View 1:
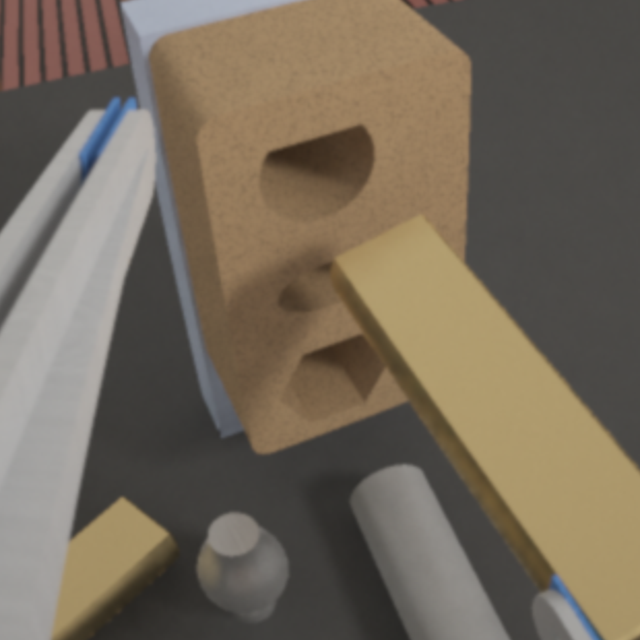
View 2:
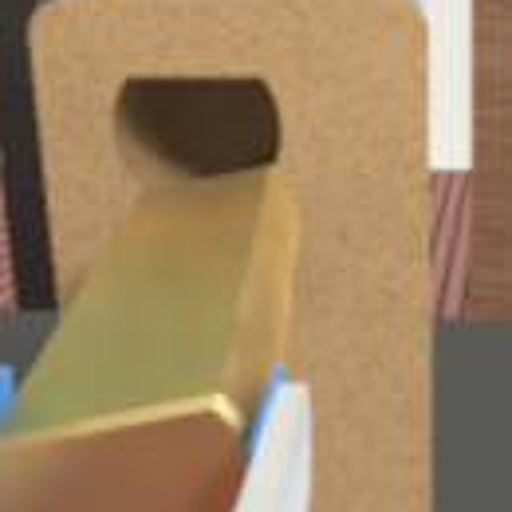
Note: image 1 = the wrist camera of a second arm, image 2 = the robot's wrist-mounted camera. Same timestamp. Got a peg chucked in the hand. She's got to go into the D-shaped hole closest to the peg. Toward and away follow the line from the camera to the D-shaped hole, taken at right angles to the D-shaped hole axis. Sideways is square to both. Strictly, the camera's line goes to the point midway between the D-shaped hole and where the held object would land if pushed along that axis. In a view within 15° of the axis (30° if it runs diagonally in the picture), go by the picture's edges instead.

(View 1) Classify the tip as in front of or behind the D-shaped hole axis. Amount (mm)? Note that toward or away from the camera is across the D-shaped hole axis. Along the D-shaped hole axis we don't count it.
behind, 14.5 mm
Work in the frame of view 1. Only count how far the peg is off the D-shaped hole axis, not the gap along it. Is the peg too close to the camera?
No.
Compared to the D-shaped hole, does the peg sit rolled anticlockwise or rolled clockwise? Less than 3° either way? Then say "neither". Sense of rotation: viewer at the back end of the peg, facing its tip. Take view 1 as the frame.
anticlockwise
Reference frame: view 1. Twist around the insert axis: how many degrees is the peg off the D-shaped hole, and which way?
11°, counterclockwise
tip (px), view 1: x=382, y=256
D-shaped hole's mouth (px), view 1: x=318, y=169
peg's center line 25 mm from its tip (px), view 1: x=426, y=314
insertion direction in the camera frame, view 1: [-0.40, -0.49, 0.77]
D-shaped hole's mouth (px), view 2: x=197, y=130
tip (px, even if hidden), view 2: x=217, y=221
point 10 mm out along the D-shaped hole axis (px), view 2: x=192, y=138
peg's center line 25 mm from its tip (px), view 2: x=206, y=255
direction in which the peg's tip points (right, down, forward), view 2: [-0.07, -0.38, 0.92]
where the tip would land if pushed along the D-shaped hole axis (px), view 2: x=229, y=191
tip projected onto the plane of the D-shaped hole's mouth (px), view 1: x=340, y=200
